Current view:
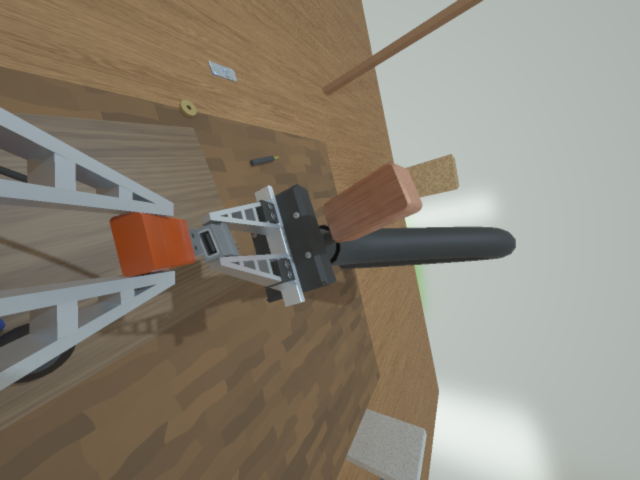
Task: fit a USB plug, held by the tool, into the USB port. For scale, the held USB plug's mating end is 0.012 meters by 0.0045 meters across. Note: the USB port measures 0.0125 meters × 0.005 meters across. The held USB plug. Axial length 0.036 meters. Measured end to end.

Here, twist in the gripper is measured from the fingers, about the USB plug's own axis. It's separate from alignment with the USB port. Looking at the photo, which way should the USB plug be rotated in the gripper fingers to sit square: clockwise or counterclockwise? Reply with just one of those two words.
clockwise
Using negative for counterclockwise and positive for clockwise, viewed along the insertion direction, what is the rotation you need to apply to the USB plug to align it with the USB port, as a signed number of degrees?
-9°
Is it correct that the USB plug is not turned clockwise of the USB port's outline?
No
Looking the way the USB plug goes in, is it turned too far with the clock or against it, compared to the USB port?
With it
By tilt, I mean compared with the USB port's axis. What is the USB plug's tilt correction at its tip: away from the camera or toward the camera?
The tip needs 2° away from the camera.
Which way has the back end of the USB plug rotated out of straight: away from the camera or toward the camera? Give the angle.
Away from the camera, 2°
